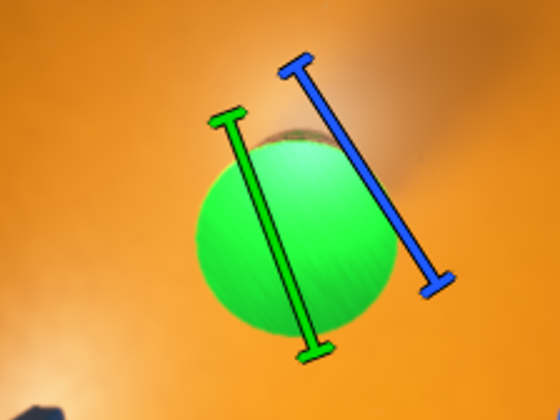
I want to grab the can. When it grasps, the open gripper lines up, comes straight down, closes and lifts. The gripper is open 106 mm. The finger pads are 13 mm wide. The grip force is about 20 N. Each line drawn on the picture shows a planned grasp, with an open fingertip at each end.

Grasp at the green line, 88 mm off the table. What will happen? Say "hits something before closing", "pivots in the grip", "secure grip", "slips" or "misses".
secure grip
